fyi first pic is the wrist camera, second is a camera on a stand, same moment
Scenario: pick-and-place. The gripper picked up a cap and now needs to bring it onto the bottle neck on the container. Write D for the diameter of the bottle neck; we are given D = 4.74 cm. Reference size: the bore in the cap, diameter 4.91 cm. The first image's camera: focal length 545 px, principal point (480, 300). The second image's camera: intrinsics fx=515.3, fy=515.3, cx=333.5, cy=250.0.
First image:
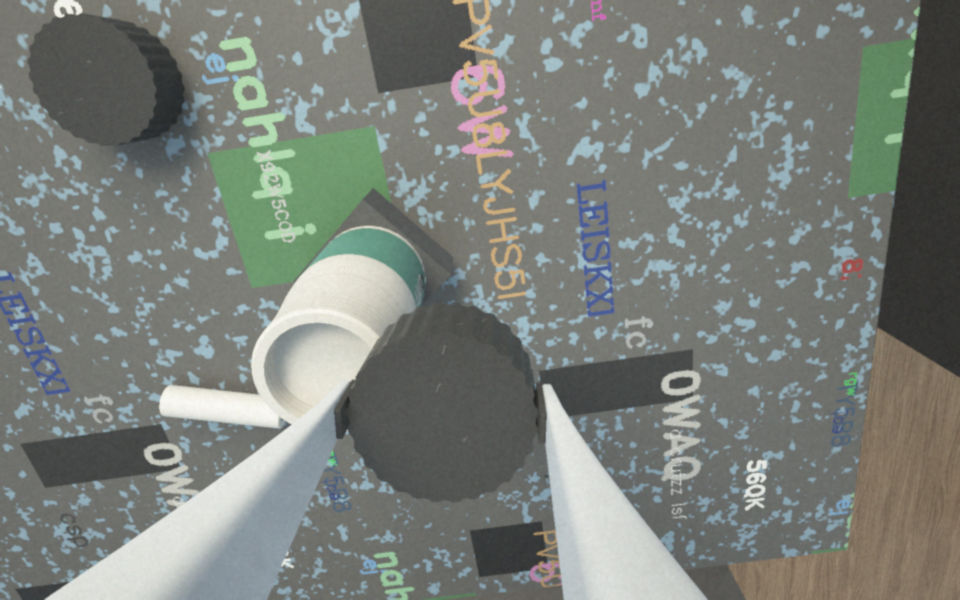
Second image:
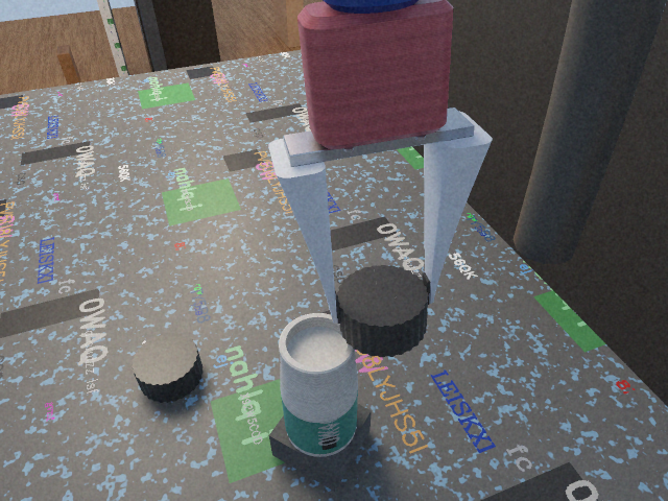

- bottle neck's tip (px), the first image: (323, 375)
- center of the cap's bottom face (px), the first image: (450, 381)
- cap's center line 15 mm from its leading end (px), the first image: (445, 403)
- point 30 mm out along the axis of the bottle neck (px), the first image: (296, 429)
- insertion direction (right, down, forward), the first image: [-0.01, -0.38, 0.93]
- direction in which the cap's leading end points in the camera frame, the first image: [0.04, -0.30, 0.95]
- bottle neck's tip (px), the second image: (317, 340)
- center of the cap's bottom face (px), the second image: (382, 324)
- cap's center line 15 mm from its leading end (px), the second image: (382, 306)
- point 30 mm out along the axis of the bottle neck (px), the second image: (315, 308)
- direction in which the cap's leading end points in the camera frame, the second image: [0.08, 0.79, 0.61]
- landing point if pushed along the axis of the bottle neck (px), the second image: (382, 328)
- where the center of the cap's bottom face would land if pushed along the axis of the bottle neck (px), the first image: (450, 374)
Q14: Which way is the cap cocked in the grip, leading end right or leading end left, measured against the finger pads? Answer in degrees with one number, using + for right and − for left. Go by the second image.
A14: 0
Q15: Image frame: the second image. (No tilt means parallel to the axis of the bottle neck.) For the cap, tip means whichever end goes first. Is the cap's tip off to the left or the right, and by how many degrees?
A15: The right, 4°
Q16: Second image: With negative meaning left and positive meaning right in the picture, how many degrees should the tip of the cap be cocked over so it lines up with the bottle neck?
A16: -4°
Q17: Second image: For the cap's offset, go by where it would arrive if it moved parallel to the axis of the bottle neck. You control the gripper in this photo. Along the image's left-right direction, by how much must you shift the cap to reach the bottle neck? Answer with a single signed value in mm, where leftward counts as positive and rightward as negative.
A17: +41 mm
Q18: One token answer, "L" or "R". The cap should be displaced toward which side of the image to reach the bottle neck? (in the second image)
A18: L
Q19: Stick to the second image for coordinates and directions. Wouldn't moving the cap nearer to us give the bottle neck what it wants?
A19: Yes
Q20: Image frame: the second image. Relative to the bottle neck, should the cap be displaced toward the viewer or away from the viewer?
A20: Toward the viewer
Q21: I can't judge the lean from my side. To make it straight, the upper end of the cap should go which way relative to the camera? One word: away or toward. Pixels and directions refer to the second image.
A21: toward
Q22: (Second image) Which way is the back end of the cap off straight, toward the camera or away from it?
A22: Away from the camera, by 4°.
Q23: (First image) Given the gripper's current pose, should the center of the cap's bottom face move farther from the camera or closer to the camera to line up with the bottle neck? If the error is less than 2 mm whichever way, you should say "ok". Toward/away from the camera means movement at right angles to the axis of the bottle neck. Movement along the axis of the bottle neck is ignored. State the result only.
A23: farther
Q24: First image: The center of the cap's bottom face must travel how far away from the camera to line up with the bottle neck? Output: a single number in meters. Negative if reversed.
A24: +0.013
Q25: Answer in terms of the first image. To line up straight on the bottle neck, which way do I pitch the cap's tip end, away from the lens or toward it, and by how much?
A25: Toward the lens, 4°
